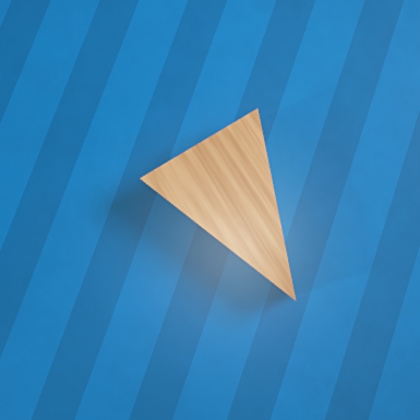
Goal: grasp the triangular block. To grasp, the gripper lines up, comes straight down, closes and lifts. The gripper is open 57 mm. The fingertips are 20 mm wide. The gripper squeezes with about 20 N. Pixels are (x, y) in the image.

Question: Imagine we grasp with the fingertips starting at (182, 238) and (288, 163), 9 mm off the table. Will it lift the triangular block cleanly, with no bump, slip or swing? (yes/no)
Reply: yes
